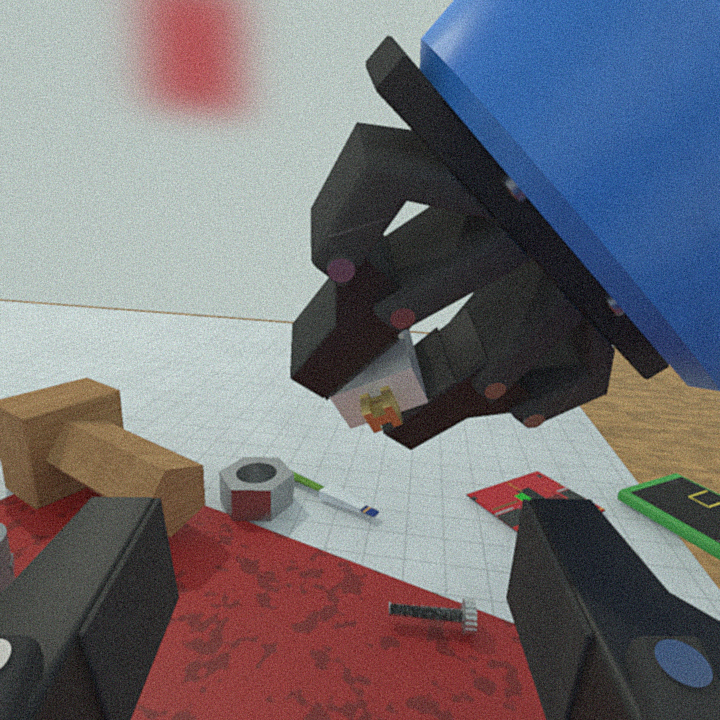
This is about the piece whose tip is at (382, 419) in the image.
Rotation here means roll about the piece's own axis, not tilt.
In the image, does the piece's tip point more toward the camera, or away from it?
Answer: toward
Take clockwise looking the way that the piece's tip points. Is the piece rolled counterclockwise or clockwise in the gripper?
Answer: counterclockwise
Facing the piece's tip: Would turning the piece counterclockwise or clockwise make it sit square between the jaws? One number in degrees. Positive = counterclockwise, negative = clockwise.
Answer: +23
